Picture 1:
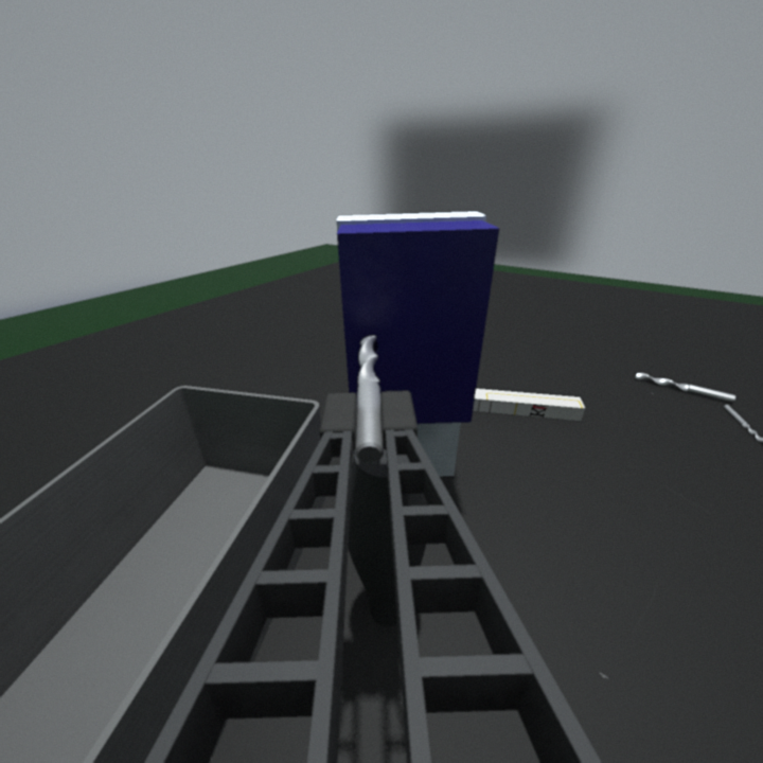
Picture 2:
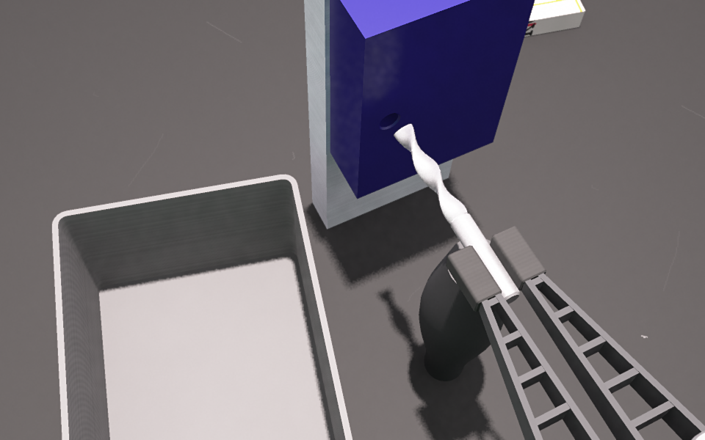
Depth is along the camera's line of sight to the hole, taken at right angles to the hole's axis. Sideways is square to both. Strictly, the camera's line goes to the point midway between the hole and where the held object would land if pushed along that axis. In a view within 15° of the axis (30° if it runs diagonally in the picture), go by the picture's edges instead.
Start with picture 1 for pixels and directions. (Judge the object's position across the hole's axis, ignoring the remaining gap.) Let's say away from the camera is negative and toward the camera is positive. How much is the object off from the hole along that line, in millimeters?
+8.4 mm

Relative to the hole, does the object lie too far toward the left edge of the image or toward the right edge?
It lies too far toward the left edge.
